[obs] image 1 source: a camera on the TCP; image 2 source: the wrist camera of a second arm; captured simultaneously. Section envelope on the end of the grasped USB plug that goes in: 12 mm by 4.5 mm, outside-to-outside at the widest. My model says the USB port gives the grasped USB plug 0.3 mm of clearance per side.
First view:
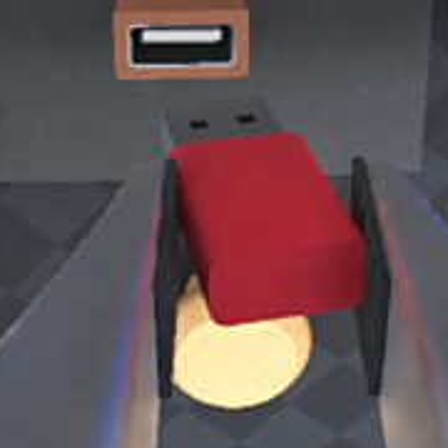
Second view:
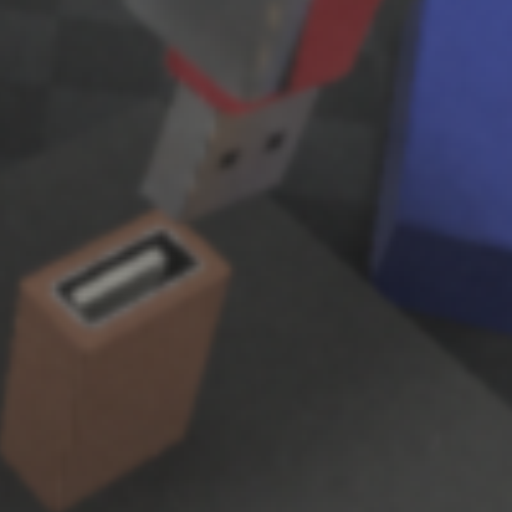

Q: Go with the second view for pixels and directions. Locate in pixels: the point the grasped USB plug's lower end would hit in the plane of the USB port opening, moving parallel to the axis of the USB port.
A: (184, 288)

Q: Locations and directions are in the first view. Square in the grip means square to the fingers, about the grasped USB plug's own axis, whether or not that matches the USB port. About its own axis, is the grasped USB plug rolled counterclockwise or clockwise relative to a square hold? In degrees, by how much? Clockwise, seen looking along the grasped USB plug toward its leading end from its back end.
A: counterclockwise, 1.0°

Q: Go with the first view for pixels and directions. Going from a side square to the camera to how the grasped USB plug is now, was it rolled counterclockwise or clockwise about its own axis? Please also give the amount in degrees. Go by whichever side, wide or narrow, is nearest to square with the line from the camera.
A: clockwise, 20.5°

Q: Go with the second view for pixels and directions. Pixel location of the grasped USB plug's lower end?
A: (210, 188)

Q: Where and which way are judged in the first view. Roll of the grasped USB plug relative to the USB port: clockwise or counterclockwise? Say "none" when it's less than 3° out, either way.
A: none

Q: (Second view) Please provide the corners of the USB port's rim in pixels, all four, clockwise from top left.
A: (50, 287), (162, 228), (201, 265), (89, 327)

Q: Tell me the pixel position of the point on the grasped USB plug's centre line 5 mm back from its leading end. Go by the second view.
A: (229, 140)

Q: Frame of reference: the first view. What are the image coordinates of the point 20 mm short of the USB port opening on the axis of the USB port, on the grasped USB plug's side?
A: (183, 119)

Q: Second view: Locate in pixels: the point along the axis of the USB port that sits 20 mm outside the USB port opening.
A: (162, 108)

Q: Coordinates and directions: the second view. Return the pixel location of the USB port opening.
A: (127, 276)

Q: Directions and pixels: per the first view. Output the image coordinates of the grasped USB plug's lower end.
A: (212, 117)

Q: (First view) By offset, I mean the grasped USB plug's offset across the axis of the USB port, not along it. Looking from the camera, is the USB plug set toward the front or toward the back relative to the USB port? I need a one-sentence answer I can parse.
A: It is set toward the back.

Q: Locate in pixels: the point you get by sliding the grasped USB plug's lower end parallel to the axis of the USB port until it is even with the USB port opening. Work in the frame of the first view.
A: (208, 72)

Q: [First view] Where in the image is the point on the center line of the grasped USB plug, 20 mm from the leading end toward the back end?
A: (253, 205)

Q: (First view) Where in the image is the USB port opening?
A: (181, 45)

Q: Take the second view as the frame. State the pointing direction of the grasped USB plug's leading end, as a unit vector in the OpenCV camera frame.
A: [-0.16, 0.74, 0.65]

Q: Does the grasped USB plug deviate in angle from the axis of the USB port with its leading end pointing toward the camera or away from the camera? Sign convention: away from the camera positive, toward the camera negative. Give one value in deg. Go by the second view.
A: -7.7

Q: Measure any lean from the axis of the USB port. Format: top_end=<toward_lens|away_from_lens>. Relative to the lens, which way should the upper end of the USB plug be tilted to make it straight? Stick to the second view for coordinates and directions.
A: top_end=toward_lens
